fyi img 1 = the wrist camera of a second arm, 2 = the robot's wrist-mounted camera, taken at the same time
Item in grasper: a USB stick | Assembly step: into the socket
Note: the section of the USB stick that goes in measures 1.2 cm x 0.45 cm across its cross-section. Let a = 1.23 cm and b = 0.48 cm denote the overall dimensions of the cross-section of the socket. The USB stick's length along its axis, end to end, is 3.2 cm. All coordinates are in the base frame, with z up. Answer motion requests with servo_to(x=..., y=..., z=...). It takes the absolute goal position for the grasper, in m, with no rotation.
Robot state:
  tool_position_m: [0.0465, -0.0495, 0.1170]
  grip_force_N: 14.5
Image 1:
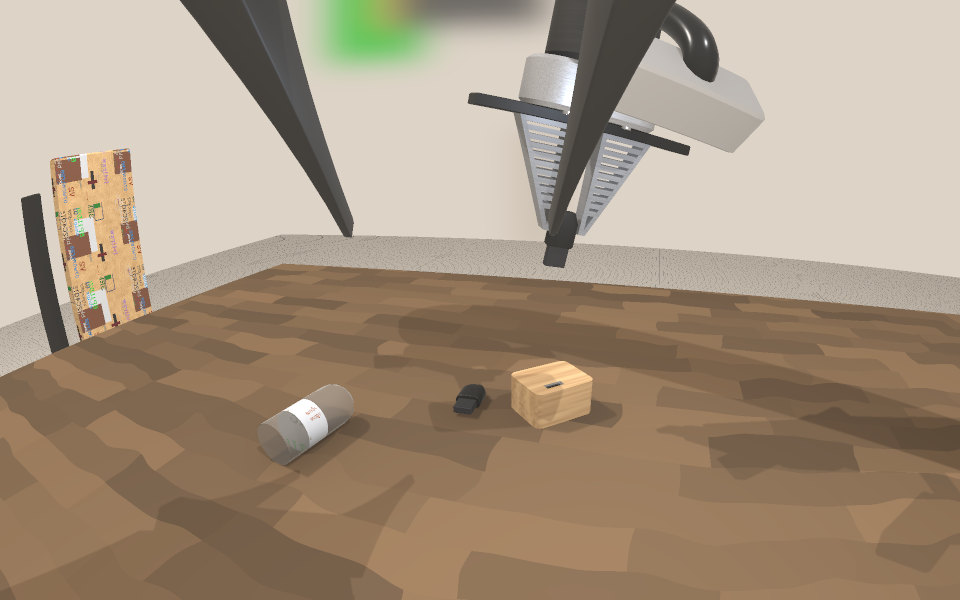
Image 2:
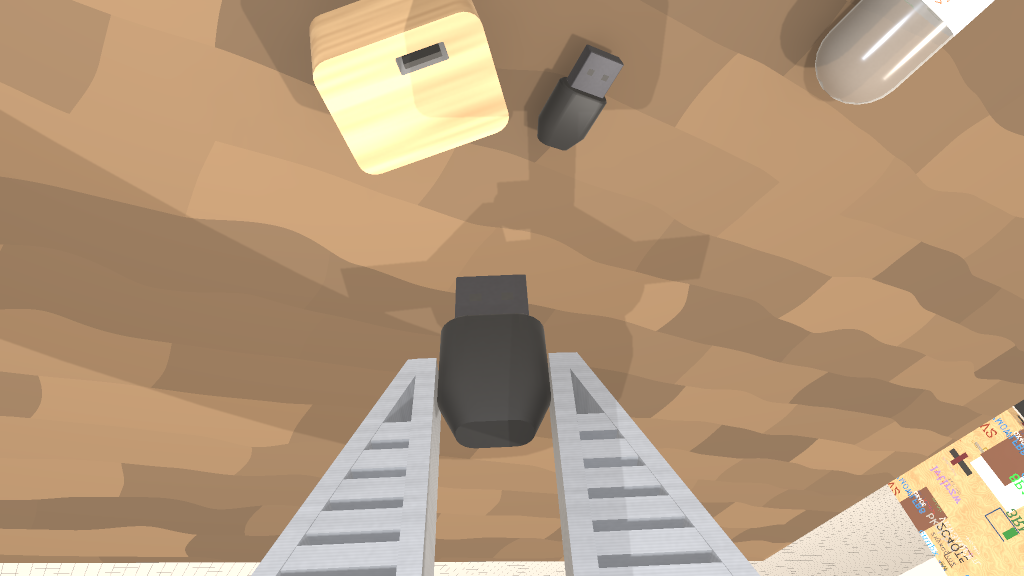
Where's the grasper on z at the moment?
0.1170
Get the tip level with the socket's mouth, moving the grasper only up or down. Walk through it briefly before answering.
Now at [0.0465, -0.0495, 0.1170]
Move by [0.0000, 0.0000, -0.0733]
x: 0.0465 + 0.0000 = 0.0465
y: -0.0495 + 0.0000 = -0.0495
z: 0.1170 - 0.0733 = 0.0437
Answer: servo_to(x=0.0465, y=-0.0495, z=0.0437)
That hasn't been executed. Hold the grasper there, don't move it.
servo_to(x=0.0465, y=-0.0495, z=0.1170)
